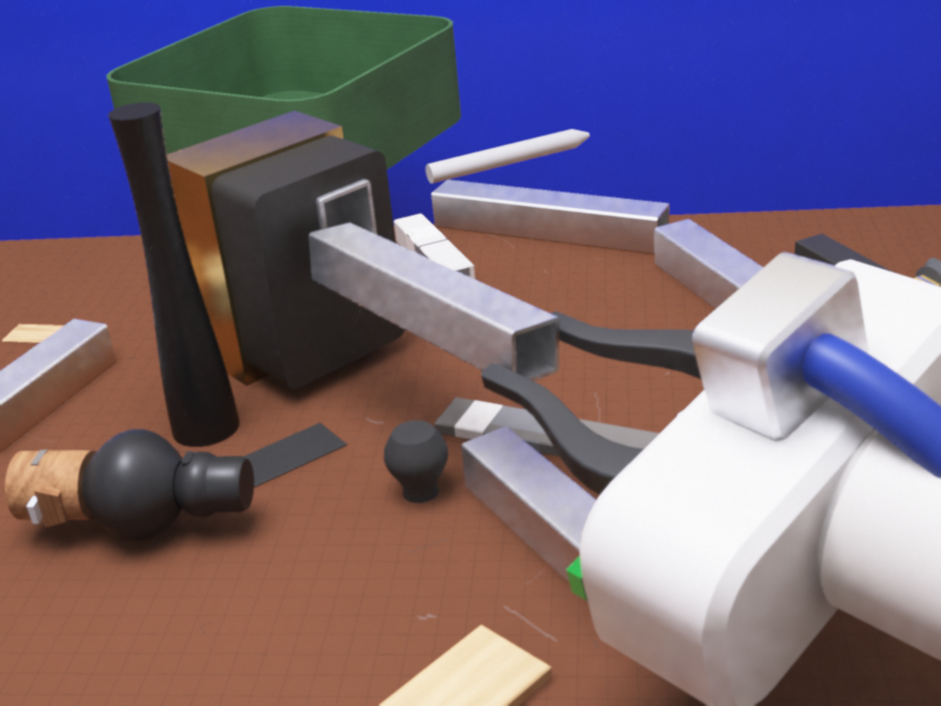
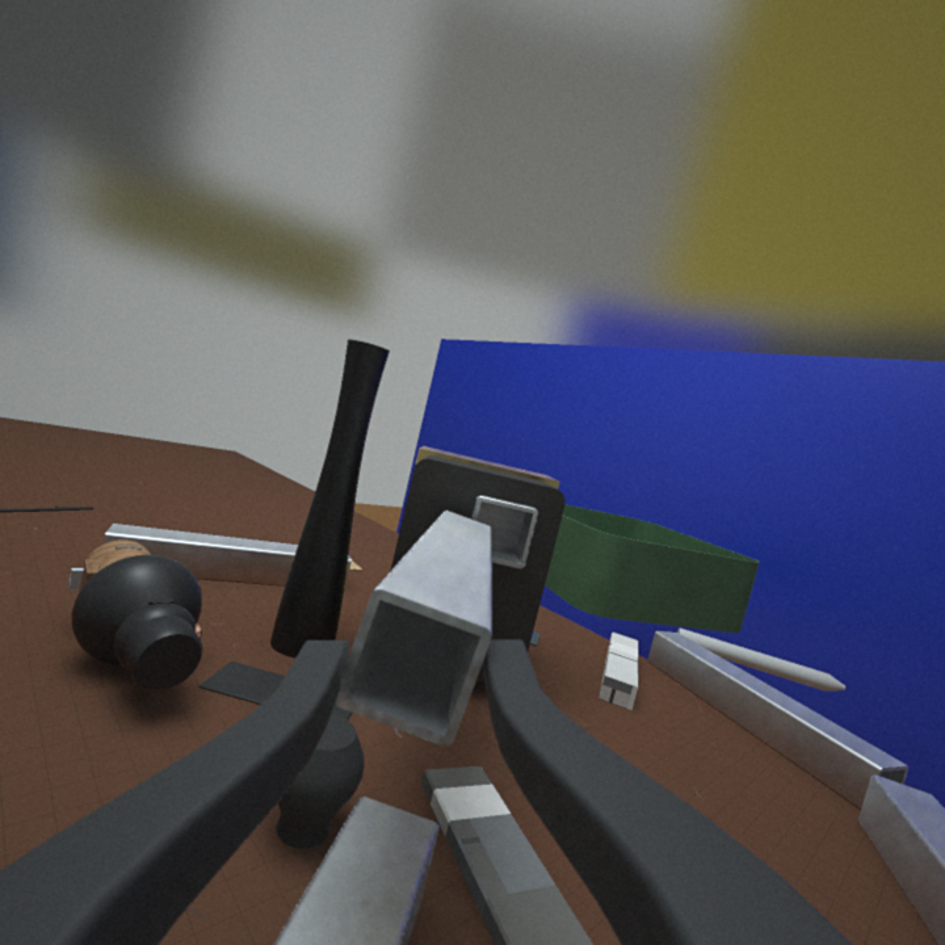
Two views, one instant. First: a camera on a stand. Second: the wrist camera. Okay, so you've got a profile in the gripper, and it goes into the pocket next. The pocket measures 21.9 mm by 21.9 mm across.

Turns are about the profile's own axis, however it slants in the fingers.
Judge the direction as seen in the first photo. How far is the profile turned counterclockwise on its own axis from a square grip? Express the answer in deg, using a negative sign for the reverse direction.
-19
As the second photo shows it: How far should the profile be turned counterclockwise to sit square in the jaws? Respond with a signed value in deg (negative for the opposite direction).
19
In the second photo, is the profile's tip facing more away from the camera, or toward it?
Away
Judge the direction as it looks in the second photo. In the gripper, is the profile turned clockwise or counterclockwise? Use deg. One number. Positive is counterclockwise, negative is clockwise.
-19
